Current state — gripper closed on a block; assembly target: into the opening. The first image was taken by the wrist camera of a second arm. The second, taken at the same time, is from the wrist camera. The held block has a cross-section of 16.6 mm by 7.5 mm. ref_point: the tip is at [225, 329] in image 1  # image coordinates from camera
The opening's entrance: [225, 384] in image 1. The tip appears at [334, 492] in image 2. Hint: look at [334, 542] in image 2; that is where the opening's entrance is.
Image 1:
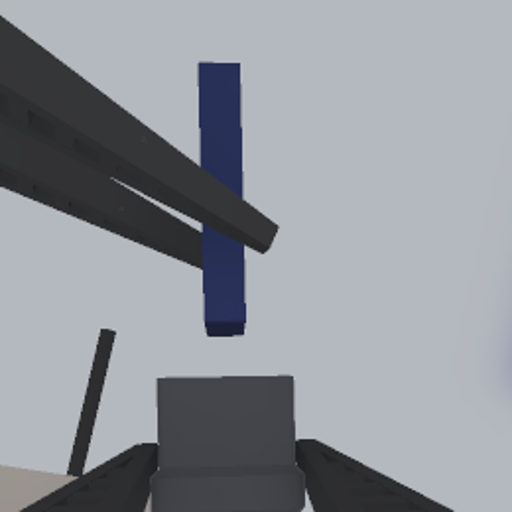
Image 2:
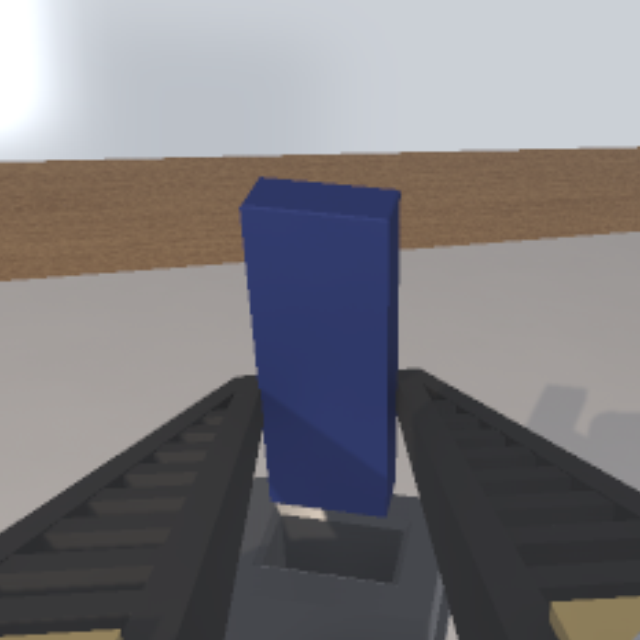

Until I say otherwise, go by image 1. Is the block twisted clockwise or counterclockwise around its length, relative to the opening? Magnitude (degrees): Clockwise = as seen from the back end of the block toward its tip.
0°

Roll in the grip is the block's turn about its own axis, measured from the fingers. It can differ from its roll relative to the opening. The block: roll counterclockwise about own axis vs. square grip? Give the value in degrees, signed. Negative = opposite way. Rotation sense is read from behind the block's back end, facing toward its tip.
-15

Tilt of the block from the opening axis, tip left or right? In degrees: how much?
0°
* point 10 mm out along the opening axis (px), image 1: [224, 332]
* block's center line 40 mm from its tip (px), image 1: [220, 118]
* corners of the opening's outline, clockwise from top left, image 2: [280, 509], [404, 526], [392, 579], [261, 560]
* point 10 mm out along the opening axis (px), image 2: [331, 495]
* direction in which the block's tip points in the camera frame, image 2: [-0.02, 0.78, 0.63]
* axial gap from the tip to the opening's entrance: 10.5 mm
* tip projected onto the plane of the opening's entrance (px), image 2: [336, 542]
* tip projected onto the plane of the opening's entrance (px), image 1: [226, 384]

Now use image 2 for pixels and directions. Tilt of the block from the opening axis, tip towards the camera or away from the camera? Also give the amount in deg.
0°
